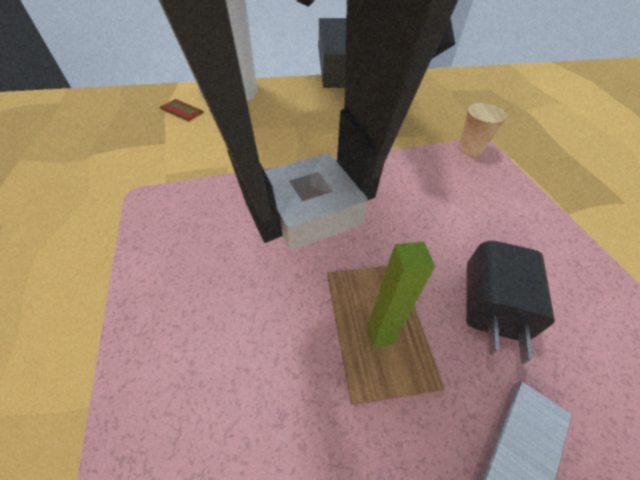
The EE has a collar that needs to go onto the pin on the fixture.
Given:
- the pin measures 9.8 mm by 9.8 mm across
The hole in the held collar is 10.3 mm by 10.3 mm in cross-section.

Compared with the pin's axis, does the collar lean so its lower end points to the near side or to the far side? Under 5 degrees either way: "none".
none
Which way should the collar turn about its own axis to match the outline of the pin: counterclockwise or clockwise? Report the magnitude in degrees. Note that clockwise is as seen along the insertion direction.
18.2 degrees clockwise
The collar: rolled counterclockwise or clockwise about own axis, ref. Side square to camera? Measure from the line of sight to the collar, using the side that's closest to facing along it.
Counterclockwise
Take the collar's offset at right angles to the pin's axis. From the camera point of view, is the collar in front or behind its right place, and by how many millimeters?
Behind, 8.3 mm
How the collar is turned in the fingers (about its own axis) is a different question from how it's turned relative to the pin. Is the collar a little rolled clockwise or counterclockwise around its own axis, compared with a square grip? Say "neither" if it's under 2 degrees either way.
neither
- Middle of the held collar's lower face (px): [310, 210]
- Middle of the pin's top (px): [414, 254]
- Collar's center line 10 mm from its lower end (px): [310, 187]
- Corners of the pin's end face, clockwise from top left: [394, 244], [424, 241], [435, 266], [404, 269]
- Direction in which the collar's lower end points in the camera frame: [-0.02, 0.63, 0.77]
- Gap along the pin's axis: 2.5 mm
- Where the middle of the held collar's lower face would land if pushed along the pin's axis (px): [310, 215]
